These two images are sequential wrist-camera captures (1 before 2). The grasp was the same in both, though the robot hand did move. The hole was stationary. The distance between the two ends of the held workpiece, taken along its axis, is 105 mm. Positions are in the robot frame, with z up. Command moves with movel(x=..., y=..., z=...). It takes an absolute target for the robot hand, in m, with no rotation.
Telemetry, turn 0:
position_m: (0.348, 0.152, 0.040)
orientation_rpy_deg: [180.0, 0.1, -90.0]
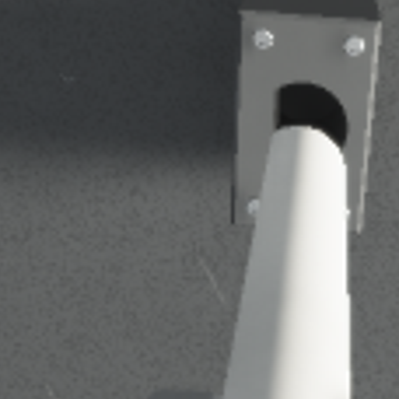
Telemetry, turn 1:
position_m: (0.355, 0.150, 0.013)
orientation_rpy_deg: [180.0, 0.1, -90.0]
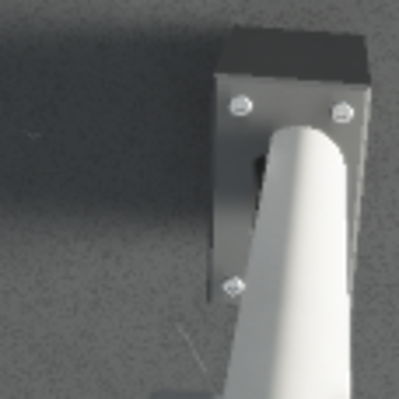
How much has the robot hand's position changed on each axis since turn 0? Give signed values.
(0.007, -0.002, -0.027)
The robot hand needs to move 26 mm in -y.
movel(x=0.355, y=0.124, z=0.013)
